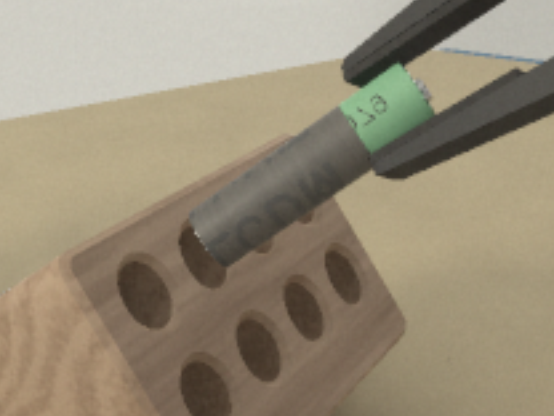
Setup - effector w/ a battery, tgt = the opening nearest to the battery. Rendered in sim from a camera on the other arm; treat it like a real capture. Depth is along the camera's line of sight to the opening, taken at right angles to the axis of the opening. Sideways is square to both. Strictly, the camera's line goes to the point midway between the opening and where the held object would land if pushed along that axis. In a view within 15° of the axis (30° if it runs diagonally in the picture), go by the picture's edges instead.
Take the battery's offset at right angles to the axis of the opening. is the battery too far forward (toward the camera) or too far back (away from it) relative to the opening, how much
too far back, 4 mm

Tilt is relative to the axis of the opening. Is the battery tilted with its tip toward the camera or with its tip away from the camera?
It's tilted 23° with its tip toward the camera.

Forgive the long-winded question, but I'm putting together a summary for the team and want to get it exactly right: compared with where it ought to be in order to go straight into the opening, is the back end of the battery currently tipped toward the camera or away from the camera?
Away

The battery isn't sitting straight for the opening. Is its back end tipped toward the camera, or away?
Away

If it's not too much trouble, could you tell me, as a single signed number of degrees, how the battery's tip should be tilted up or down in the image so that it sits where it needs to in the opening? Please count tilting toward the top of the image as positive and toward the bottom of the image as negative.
+4°

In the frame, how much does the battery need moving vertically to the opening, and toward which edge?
4 mm, toward the bottom edge
